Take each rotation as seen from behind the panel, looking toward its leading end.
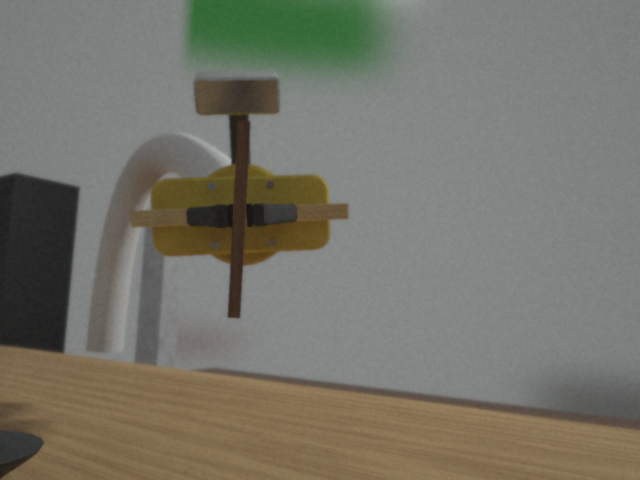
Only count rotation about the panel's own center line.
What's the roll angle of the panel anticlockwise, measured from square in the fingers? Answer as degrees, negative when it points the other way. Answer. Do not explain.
5.5
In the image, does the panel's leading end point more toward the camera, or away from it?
toward
